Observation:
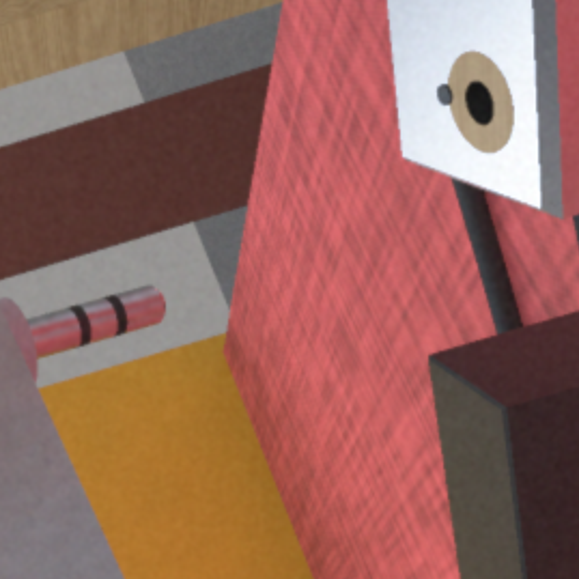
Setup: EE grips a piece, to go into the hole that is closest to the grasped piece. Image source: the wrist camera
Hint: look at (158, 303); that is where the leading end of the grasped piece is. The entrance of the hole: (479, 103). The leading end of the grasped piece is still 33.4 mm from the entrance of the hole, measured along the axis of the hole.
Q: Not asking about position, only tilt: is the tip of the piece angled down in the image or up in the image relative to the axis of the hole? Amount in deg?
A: Down, 4°
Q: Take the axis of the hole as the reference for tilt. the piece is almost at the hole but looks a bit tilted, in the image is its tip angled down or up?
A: its tip is angled down.
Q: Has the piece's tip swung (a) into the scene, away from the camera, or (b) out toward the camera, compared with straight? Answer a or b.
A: a
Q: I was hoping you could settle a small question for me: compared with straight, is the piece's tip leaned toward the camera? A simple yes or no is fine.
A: No
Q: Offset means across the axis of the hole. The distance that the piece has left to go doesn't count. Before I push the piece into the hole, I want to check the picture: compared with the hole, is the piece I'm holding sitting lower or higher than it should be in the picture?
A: lower
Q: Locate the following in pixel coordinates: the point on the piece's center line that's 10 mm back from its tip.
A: (57, 331)
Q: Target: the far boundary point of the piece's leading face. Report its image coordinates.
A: (151, 304)
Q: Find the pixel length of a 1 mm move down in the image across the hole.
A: 11.3
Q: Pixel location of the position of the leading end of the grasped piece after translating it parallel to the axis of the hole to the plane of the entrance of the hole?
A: (506, 178)
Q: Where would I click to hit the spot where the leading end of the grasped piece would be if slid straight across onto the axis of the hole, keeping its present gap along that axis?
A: (130, 225)
